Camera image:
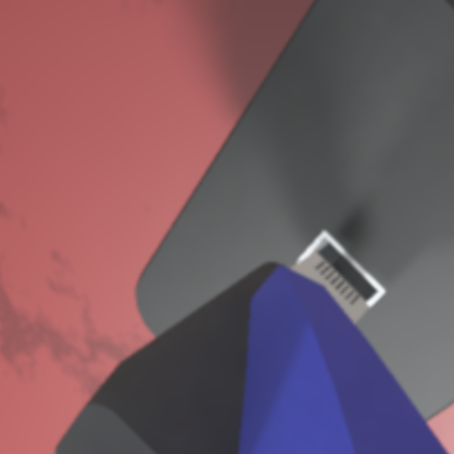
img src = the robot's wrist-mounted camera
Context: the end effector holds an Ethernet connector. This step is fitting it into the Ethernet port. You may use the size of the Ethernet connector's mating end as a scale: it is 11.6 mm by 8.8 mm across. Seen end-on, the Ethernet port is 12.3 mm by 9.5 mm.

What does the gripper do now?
Shift the Ethernet connector 2 mm to the left and 1 mm toward the bottom of the picture. Then guide it straight in.
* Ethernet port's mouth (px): (337, 278)
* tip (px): (328, 292)
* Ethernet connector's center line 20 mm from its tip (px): (271, 345)
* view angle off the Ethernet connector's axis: 29 degrees
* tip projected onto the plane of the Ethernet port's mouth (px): (347, 274)
